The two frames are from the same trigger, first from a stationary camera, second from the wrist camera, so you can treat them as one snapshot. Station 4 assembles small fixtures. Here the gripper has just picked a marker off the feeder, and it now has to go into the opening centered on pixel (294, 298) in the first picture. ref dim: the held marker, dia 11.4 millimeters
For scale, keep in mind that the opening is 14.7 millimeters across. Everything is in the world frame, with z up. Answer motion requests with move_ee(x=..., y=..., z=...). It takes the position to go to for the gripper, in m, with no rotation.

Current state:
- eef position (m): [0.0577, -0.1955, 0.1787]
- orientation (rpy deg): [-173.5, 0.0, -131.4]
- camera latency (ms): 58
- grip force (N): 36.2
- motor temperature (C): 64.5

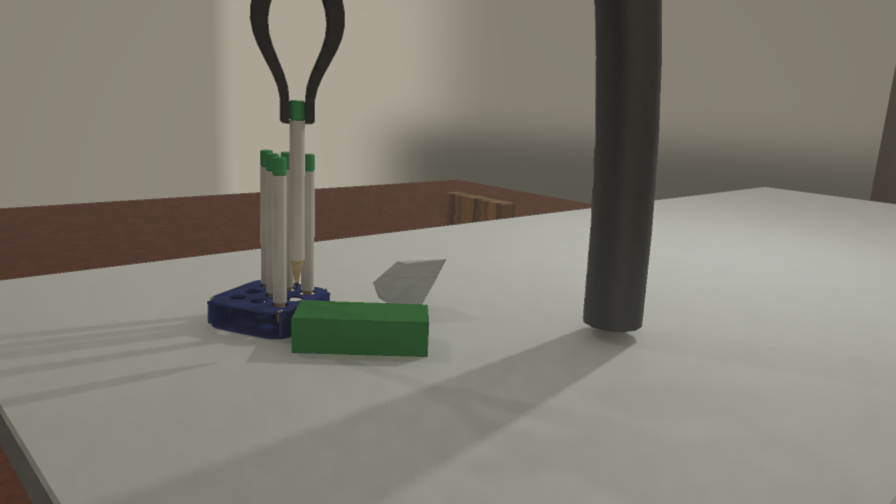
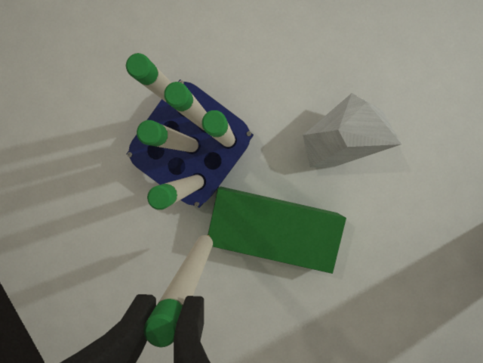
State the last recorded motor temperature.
64.5 C

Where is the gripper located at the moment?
[0.0577, -0.1955, 0.1787]
